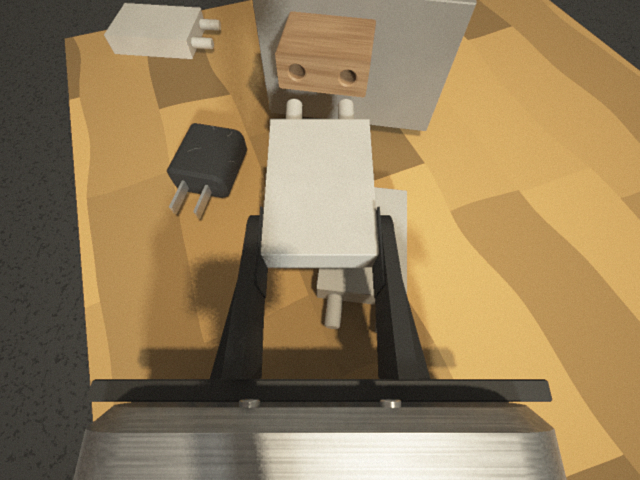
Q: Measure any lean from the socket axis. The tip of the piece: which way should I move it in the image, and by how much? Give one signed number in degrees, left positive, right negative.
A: -10°
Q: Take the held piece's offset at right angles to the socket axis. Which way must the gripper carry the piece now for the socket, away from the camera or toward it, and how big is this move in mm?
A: Toward the camera, 6.4 mm.
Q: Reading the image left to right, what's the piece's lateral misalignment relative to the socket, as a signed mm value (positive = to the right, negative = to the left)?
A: +1.9 mm
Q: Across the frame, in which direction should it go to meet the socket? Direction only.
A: left
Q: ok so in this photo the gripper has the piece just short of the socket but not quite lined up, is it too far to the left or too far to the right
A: too far to the right
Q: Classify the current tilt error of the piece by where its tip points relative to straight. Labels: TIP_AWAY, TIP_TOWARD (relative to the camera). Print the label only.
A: TIP_TOWARD
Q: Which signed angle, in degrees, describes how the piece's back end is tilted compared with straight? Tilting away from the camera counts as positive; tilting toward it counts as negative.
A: +3°
